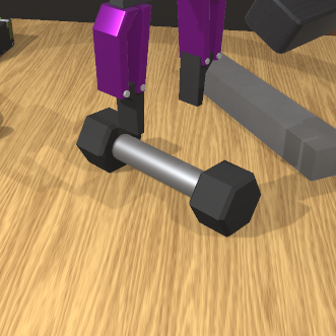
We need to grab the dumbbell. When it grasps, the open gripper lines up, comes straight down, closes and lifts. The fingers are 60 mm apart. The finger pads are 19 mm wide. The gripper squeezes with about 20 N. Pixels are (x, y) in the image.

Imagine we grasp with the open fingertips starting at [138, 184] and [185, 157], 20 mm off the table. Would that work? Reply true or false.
true
